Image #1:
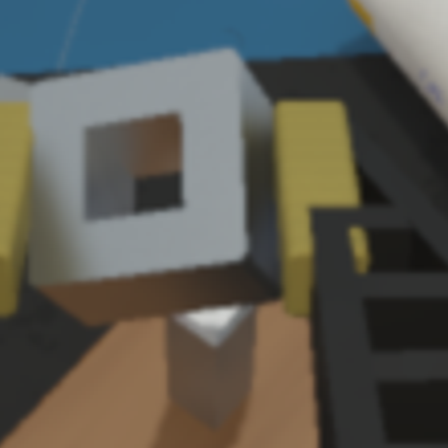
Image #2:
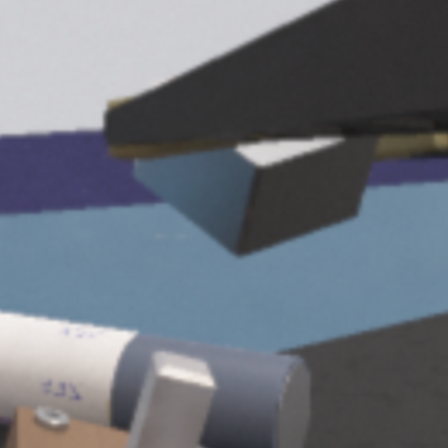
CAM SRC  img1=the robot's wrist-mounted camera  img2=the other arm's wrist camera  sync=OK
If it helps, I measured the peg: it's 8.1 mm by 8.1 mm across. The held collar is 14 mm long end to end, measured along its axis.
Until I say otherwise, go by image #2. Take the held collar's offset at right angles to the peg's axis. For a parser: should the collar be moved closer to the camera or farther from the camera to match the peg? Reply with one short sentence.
It should be moved farther from the camera.
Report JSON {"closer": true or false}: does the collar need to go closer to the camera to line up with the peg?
{"closer": false}
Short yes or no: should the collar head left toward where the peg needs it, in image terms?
Yes
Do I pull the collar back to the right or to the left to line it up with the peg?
left
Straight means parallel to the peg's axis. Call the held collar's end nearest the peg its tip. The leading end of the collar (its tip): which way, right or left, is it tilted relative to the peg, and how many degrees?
Right, 3°
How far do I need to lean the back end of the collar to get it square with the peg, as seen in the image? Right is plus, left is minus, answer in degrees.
3°
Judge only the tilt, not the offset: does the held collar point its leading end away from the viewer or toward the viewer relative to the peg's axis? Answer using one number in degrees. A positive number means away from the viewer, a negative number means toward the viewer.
21
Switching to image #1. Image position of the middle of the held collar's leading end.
(179, 216)
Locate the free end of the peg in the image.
(211, 301)
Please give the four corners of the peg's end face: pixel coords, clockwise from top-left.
(207, 269), (247, 298), (215, 333), (174, 304)
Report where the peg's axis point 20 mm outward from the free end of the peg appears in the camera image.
(211, 212)
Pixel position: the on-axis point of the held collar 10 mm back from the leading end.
(147, 181)
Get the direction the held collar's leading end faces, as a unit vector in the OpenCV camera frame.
[0.30, 0.37, 0.88]
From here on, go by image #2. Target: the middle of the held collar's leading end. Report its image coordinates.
(243, 196)
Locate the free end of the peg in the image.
(185, 363)
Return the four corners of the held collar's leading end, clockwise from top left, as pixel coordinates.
(129, 174), (249, 138), (361, 217), (237, 260)
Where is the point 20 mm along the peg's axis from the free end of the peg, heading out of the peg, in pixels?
(225, 229)
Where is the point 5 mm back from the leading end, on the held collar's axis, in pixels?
(251, 164)
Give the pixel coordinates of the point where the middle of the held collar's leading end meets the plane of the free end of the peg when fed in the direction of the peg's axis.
(190, 377)
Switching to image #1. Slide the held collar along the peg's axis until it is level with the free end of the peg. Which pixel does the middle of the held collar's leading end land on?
(182, 333)
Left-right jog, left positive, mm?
-3.4 mm
